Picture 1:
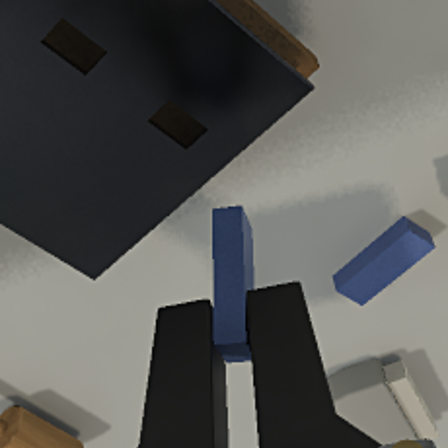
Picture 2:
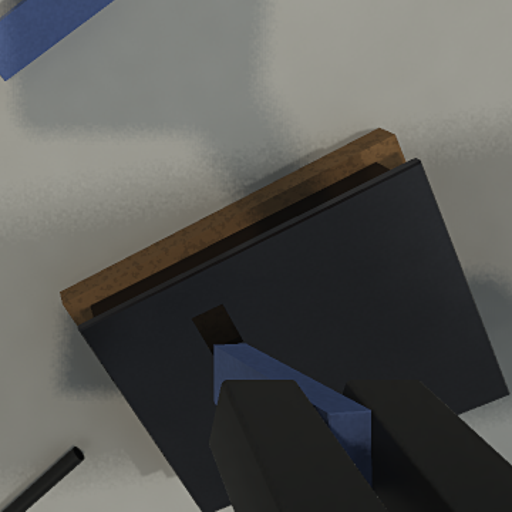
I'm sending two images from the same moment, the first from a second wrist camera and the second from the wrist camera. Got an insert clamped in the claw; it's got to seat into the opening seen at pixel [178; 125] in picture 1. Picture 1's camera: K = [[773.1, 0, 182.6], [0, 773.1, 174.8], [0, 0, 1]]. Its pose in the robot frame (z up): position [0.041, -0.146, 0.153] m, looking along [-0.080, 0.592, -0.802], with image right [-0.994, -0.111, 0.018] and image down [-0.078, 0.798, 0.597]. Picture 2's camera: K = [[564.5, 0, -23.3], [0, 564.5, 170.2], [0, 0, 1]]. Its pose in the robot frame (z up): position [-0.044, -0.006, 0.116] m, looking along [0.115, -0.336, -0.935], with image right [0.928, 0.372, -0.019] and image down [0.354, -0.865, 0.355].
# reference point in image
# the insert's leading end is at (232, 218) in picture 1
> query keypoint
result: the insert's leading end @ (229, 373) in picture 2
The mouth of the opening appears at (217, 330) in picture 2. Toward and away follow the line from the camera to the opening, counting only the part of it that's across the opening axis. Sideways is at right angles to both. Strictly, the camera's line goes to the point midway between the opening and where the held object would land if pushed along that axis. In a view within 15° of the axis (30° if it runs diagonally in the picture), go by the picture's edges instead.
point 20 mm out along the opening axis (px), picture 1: (179, 182)
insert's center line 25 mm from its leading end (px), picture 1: (235, 343)
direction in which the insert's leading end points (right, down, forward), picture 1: [0.01, -0.85, 0.53]
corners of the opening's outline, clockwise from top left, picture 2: (191, 318), (222, 303), (243, 341), (213, 355)
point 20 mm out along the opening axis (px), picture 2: (259, 398)
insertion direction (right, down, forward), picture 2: [0.02, -0.36, 0.93]
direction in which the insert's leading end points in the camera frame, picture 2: [-0.11, -0.01, 0.99]
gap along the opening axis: 23.7 mm
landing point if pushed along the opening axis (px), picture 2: (184, 294)
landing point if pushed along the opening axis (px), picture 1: (225, 149)

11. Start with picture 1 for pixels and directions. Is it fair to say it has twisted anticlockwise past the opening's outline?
No

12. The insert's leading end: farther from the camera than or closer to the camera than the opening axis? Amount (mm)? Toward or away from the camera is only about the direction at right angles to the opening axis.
farther, 6.9 mm

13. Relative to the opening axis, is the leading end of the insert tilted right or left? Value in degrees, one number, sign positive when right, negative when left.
+3

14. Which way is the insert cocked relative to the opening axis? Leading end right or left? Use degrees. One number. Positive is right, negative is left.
+3

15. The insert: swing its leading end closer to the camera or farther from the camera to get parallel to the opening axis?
farther

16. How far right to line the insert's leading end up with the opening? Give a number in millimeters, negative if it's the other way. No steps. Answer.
-9.8

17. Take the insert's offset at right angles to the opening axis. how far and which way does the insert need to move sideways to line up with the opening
9.8 mm left

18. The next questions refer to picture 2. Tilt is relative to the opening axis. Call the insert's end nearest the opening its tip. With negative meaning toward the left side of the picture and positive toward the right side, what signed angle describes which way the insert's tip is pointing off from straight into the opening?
-17°

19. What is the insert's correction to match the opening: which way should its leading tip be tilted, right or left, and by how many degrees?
Right, 17 degrees
